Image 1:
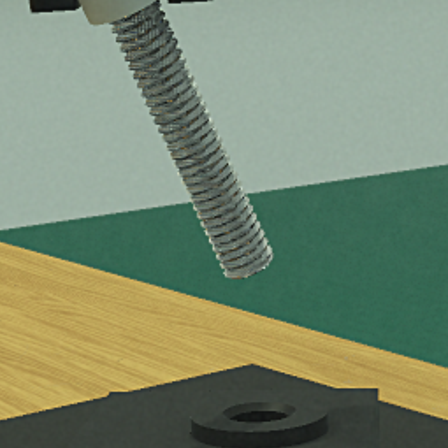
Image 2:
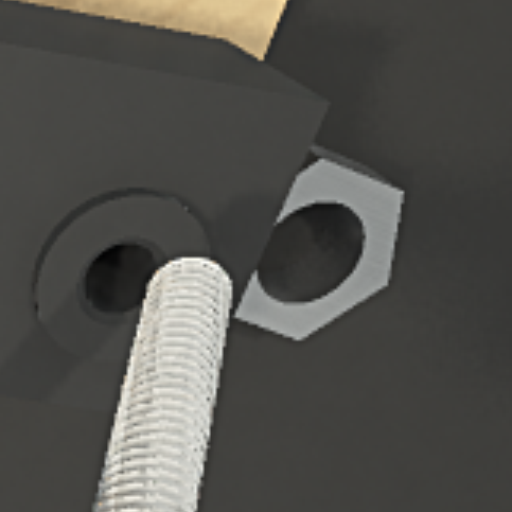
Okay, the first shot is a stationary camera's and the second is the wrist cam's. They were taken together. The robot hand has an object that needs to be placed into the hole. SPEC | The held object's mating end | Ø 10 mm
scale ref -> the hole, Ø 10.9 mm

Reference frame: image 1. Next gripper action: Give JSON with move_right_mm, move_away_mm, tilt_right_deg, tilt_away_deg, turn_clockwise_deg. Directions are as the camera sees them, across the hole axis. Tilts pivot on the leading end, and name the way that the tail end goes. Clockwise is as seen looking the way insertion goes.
{"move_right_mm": 0.3, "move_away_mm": -9.2, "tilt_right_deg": 20, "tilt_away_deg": 15, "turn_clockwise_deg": 0}
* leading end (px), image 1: (249, 265)
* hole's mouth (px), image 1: (259, 411)
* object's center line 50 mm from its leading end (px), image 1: (139, 24)
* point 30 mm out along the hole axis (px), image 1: (250, 250)
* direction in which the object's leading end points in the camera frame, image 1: [0.41, 0.81, 0.41]
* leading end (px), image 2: (189, 290)
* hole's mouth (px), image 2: (123, 282)
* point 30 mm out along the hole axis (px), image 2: (183, 374)
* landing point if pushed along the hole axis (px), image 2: (135, 220)
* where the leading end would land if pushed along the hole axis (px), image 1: (256, 398)

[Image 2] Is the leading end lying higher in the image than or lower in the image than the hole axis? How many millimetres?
higher, 9 mm

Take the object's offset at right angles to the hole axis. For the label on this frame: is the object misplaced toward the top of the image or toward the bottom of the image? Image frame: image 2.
Top
